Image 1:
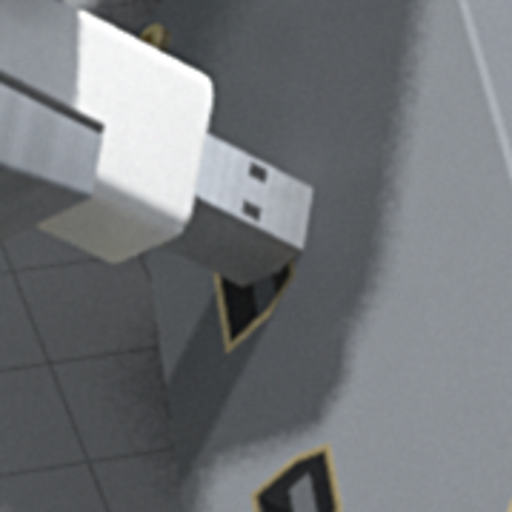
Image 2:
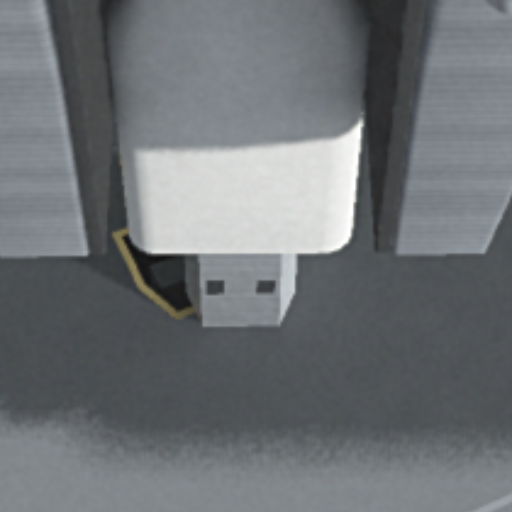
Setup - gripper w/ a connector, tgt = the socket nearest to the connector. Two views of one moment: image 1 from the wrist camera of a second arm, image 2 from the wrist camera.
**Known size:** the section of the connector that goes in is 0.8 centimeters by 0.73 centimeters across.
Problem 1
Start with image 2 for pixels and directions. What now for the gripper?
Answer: Roll the connector 25 degrees counterclockwise, as seen from its tail end. Move the connector 3.4 mm left and 2.7 mm farther from the camera. Then slide it straight in.
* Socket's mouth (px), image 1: (255,279)
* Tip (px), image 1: (280,232)
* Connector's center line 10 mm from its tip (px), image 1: (183,183)
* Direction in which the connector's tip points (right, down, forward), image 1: [0.84, 0.38, 0.37]
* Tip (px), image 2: (240,284)
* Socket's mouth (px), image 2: (193,256)
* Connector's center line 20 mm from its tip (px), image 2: (239,122)
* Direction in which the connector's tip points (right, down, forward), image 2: [0.02, 0.60, 0.80]
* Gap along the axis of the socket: 0.2 mm
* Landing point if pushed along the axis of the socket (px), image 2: (240,285)
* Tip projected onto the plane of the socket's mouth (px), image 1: (282,233)
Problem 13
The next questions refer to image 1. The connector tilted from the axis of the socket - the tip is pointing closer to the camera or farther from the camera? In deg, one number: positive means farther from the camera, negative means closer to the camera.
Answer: 0
